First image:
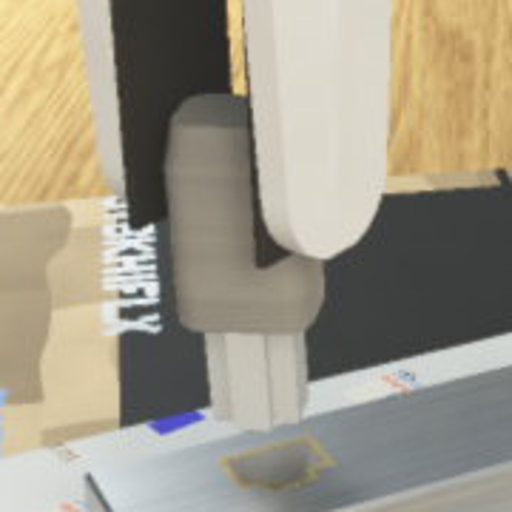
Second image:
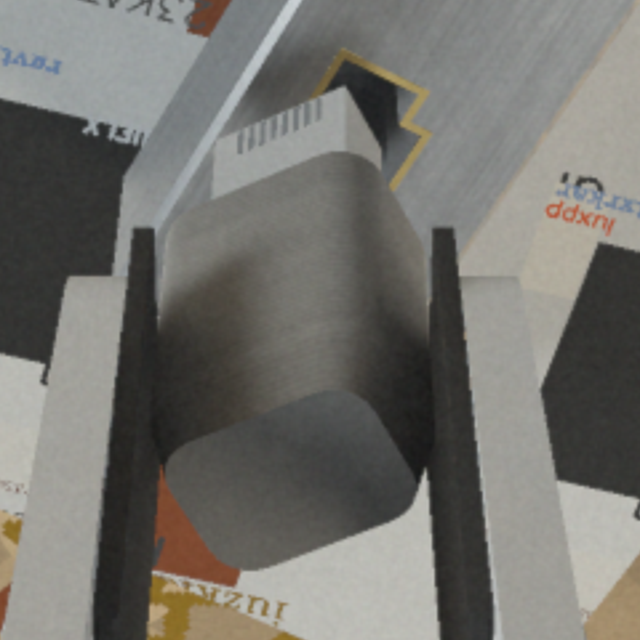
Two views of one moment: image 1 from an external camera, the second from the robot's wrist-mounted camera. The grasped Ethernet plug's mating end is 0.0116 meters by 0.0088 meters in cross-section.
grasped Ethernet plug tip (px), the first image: [261, 410]
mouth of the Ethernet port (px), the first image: [276, 461]
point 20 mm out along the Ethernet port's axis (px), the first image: [269, 327]
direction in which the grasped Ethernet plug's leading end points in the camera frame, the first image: [0.03, 0.92, 0.40]
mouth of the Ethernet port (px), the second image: [345, 131]
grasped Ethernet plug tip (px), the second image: [298, 143]
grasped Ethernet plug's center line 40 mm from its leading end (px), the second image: [291, 455]
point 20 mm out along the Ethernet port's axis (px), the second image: [350, 262]
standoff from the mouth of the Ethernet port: 5.6 mm
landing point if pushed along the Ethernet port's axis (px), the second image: [298, 109]
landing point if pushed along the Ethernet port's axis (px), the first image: [263, 446]
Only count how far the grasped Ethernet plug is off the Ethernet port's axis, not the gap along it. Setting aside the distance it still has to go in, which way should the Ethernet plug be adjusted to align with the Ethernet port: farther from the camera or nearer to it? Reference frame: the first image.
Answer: Nearer
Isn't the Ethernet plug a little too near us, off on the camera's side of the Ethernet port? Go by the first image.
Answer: No
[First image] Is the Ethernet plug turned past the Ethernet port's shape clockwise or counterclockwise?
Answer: clockwise
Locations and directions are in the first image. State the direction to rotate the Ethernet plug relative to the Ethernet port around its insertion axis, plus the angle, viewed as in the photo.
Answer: counterclockwise, 34.4°
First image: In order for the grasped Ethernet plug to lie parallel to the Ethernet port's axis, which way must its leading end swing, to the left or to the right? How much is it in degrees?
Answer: left, 1.4 degrees
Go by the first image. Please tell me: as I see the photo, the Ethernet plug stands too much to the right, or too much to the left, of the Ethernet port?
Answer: Too much to the left
